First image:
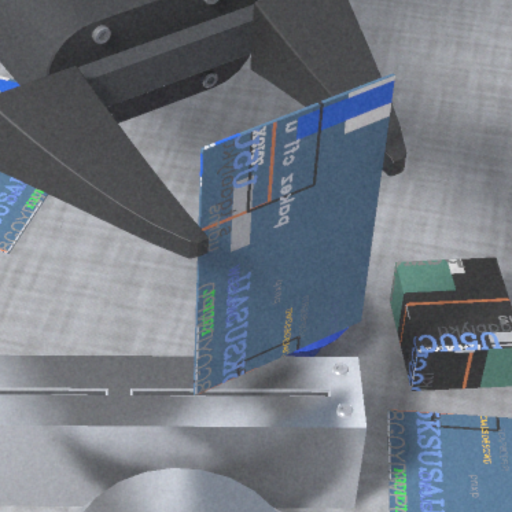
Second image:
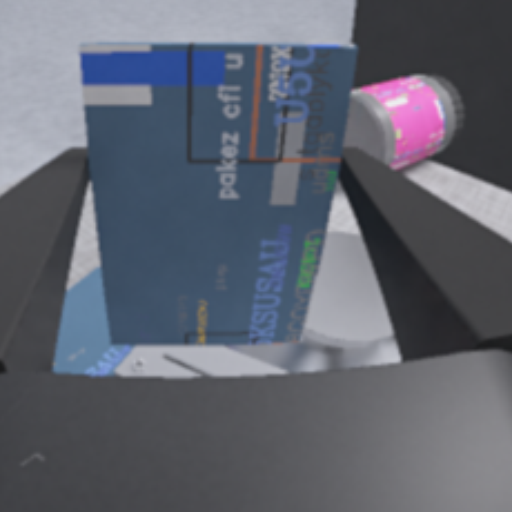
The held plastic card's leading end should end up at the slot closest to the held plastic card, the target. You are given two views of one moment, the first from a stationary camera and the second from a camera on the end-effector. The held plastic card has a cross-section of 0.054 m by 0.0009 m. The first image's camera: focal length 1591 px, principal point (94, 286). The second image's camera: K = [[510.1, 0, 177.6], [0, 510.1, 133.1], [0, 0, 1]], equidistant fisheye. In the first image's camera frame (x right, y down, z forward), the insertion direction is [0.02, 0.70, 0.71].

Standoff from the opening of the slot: 14.3 mm
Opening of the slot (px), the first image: (230, 392)
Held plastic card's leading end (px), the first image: (278, 357)
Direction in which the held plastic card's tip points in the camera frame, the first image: [0.02, 0.70, 0.71]
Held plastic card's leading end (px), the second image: (207, 345)
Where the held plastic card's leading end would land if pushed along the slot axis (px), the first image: (275, 392)
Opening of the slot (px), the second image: (243, 389)

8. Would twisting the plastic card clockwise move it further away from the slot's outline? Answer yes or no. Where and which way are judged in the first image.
No
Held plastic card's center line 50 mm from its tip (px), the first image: (290, 222)
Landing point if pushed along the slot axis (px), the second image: (205, 374)
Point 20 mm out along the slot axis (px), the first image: (233, 343)
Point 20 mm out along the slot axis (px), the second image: (250, 348)
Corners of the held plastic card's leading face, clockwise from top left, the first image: (197, 392), (355, 321), (357, 323), (199, 394)
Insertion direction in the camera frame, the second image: [0.00, 0.89, 0.46]

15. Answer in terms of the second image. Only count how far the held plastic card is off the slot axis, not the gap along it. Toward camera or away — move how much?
4.5 mm toward the camera.
